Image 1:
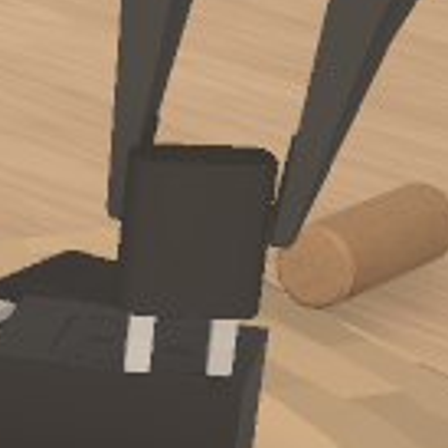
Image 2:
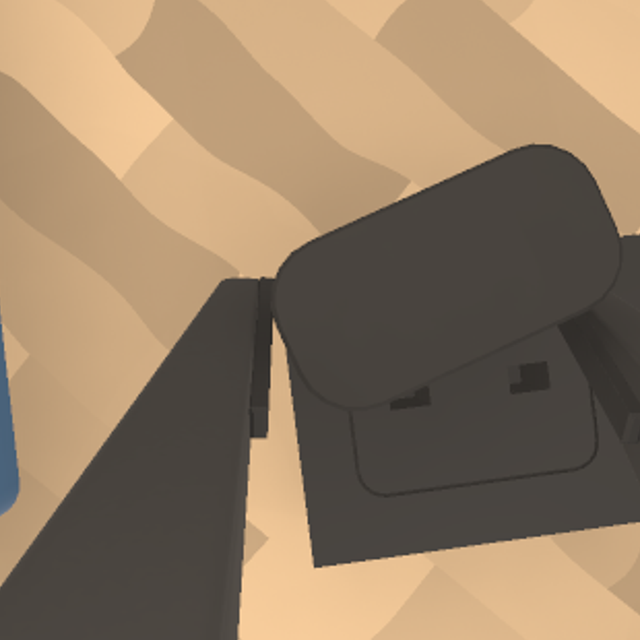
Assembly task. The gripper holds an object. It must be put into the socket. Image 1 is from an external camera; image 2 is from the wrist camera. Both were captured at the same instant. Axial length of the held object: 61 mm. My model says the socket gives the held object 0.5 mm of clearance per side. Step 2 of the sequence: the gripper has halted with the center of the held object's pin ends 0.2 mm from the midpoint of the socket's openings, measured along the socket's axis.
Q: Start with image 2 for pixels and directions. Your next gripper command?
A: Twist the object 17° clockwise, as seen from its back end. Move the object 15.7 mm right and 15.8 mm down in the image. Then push it straight in.

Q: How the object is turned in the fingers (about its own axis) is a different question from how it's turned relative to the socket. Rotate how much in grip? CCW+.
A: -26°

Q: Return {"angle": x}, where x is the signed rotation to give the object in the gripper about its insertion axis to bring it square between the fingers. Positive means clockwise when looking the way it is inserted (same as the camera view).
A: {"angle": 26}
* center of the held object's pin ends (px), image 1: (176, 372)
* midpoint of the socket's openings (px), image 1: (139, 344)
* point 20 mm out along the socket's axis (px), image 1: (146, 277)
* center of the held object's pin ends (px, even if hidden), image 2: (382, 297)
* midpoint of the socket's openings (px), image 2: (469, 385)
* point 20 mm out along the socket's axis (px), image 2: (497, 394)
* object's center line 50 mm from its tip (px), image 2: (430, 282)
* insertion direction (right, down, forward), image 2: [-0.04, 0.01, 1.00]
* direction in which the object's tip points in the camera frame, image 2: [-0.04, 0.01, 1.00]
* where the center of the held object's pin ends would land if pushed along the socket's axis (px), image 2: (382, 297)
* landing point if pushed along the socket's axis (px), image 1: (176, 372)
